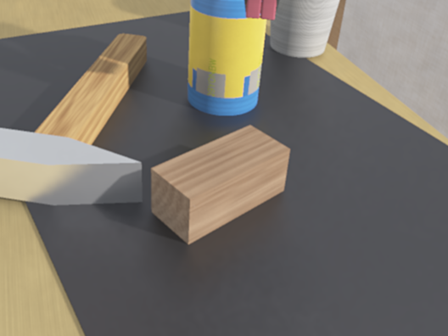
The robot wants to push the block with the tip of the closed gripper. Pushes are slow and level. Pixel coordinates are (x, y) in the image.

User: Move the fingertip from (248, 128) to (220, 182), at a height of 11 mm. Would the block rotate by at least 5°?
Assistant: Yes.
